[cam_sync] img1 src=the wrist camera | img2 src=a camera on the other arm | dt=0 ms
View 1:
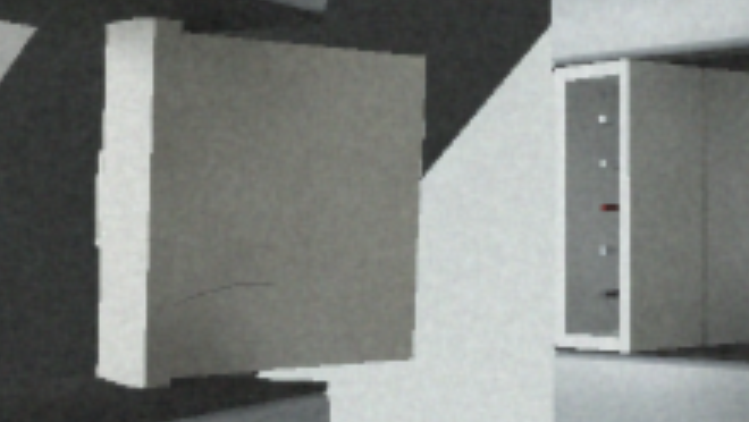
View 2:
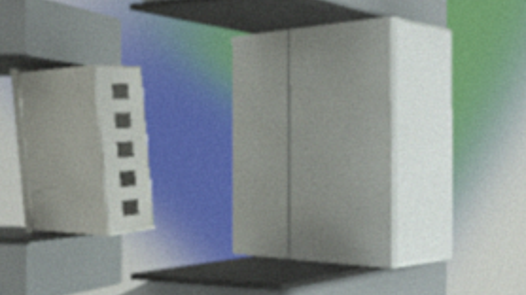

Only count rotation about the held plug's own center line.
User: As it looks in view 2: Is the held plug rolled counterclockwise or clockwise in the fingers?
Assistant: counterclockwise

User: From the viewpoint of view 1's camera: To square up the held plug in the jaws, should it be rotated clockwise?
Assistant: no

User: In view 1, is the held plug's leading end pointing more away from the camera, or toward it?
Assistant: away
